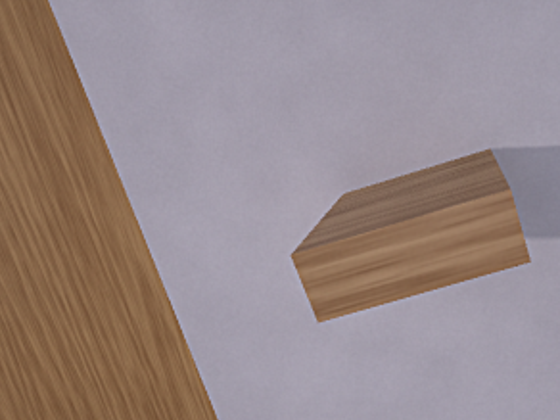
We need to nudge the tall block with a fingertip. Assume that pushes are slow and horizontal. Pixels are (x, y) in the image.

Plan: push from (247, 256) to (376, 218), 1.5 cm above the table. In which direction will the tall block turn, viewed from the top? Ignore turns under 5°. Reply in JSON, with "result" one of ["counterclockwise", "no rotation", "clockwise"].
{"result": "no rotation"}
